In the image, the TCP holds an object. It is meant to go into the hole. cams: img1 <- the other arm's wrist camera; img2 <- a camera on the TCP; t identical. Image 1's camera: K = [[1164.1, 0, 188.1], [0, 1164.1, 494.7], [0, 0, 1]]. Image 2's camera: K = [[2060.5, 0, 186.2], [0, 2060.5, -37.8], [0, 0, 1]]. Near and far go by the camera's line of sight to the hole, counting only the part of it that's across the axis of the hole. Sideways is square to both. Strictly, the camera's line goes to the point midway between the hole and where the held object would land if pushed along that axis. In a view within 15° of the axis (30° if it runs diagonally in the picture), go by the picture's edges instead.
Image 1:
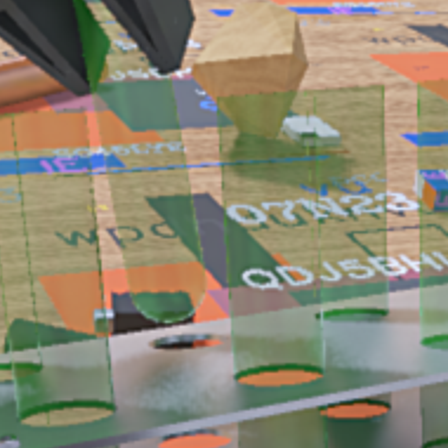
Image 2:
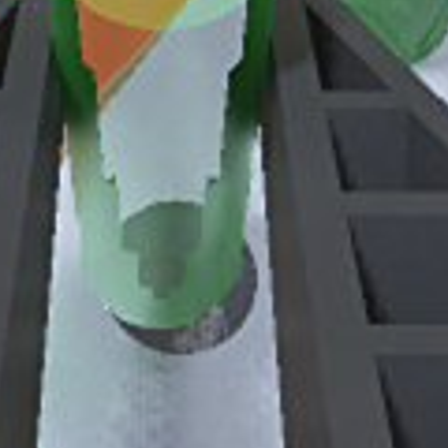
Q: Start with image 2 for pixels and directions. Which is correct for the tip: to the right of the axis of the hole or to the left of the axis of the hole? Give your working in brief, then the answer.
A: Tip at [161, 268], hole at [179, 276]
Gap along the axis ≈ 4.3 mm
Pushed straight in, it lands at [156, 278]
Its miss has a component of 20.3 px to the left
Scale that way ≈ 9.16 px/mm
Offset = 20.3 / 9.16 = 2.2 mm
Answer: Left
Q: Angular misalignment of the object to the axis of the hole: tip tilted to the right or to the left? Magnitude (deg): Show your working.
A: Tip at [161, 268]
50 mm back along its center line: [161, 111]
If it were straight, that would be at [235, 118]
The difference has a component of 68.9 px to the left
At about 11.74 px/mm, that's 68.9 / 11.74 = 5.9 mm
Its tail end leans asin(5.9 / 50) = 7° that way, so its tip points to the right
Answer: Right, 7°
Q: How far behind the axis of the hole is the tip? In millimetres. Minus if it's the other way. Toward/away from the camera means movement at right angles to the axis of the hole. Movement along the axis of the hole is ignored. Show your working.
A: Image 2: tip at [161, 268], hole at [179, 276]
Image 1: tip at [174, 321], hole at [187, 341]
Let g be the gap along the axis, d the offset away from image 2's camera, and s the offset to the right in image 2
s ≈ -2.2 mm
In image 2 it looks -0.2 mm out along the axis: 0.28 g + 0.96 d + 0.02 s = -0.2
In image 1 it looks 4.5 mm out along the axis: 0.98 g + 0.1 d - 0.16 s = 4.5
Solving: g = 4.4 mm, d = -1.4 mm
Answer: -1.4
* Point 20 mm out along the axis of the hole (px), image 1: [179, 247]
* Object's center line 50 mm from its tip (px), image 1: [130, 80]
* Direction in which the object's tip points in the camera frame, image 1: [0.18, 0.95, 0.25]
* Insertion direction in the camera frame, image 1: [0.08, 0.94, 0.32]
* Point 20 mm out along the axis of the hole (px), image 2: [206, 226]
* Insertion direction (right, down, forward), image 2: [-0.14, 0.39, 0.91]
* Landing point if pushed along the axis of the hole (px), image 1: [176, 341]
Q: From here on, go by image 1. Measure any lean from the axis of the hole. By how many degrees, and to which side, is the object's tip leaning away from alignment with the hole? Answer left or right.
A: 6 degrees, right
